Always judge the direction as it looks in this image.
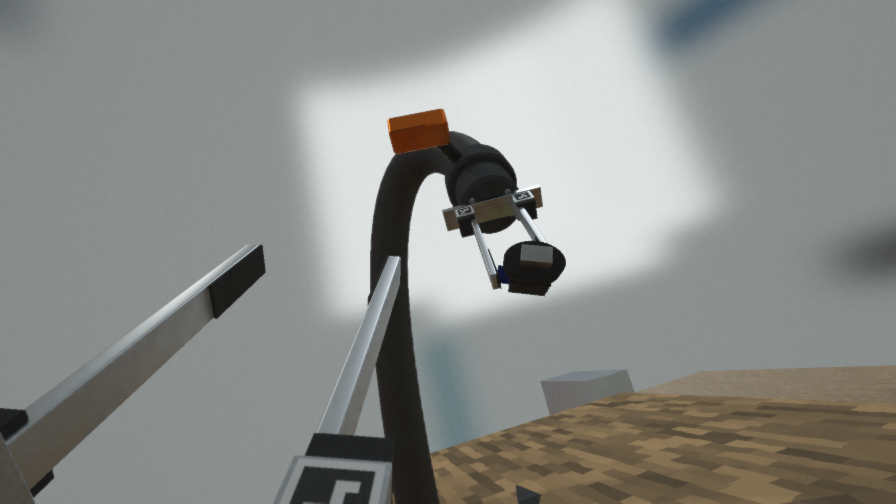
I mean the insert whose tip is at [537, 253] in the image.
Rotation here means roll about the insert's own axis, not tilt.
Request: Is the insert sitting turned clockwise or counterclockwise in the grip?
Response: Clockwise
